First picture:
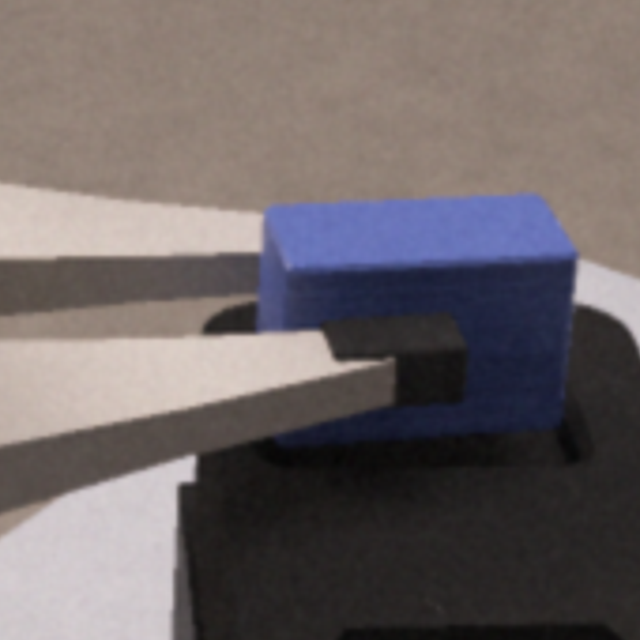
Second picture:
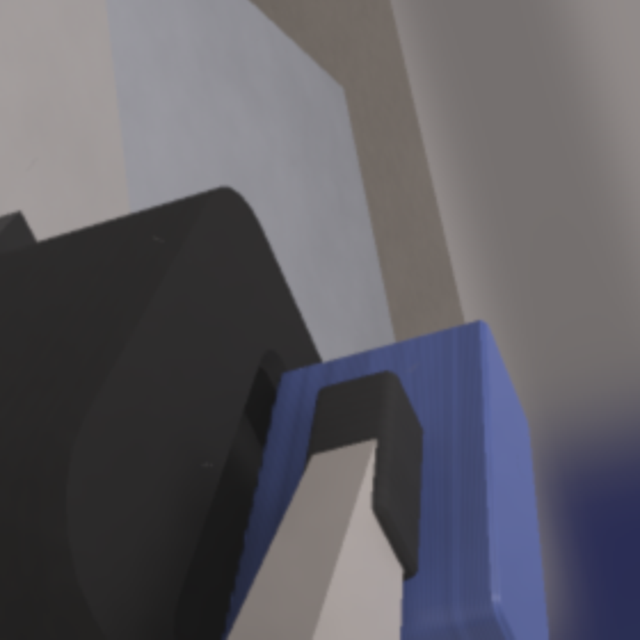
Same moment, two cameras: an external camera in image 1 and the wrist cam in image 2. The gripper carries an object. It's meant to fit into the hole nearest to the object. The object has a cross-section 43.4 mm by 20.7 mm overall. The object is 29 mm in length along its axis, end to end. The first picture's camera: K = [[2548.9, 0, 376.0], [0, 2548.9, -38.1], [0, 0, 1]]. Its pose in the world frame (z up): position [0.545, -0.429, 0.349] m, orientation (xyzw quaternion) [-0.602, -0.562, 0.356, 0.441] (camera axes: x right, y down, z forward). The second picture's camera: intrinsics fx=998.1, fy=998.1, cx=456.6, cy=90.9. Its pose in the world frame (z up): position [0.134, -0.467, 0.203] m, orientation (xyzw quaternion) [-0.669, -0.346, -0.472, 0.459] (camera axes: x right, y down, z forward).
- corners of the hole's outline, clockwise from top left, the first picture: (255, 376), (554, 374), (586, 458), (269, 462)

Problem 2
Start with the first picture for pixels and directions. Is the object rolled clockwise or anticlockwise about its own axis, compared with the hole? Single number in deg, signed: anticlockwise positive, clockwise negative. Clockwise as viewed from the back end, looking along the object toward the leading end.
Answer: +6

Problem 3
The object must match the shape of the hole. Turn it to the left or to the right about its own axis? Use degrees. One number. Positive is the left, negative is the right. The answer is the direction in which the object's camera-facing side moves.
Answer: +6
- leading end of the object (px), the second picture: (285, 554)
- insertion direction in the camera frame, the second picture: [-0.95, 0.29, 0.13]
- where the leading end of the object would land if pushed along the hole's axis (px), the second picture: (268, 558)
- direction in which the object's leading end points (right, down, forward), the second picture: [-0.95, 0.29, 0.13]
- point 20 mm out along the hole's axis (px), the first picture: (427, 299)
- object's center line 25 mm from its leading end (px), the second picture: (481, 506)

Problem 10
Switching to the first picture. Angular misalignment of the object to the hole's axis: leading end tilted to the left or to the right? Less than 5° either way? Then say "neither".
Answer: neither

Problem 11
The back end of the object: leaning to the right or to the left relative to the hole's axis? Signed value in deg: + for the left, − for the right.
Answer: 0

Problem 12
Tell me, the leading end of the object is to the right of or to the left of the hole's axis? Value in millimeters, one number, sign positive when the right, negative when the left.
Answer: -1.9

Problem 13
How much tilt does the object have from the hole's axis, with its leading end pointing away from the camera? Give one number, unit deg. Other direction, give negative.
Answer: 0
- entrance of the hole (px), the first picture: (417, 416)
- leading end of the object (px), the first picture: (405, 404)
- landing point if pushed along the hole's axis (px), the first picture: (404, 416)
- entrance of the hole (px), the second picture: (271, 545)
